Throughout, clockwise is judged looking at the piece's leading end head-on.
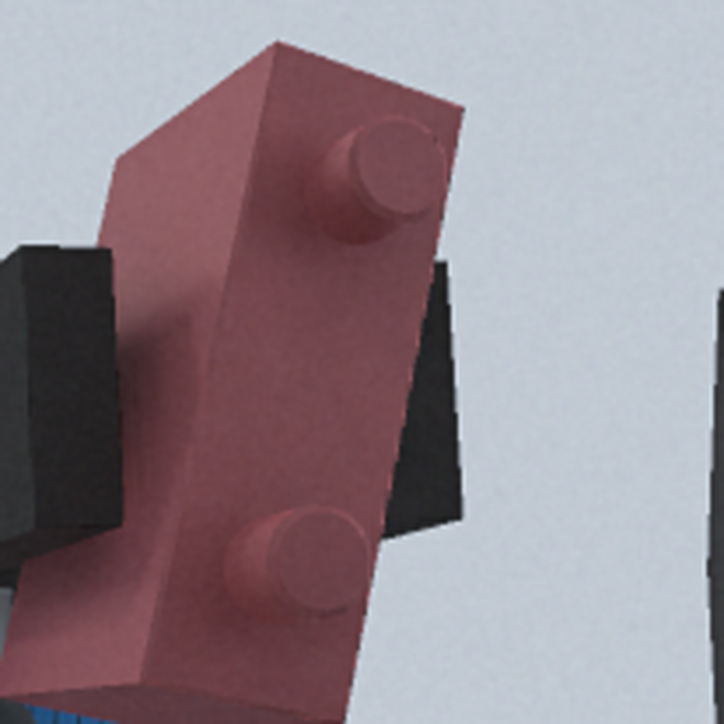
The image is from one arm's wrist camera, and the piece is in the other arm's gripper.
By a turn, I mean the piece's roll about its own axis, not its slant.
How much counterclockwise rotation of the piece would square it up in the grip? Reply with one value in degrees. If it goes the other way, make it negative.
15

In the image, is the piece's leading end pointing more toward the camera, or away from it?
Toward

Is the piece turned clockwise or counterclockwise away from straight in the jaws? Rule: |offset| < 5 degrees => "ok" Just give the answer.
Clockwise
